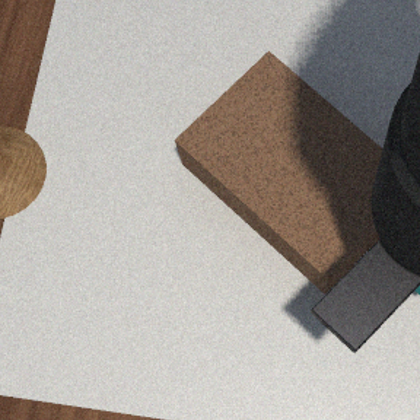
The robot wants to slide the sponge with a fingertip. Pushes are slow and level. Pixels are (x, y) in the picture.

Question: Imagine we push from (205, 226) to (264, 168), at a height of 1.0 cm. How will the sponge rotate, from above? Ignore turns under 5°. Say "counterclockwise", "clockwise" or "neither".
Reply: clockwise
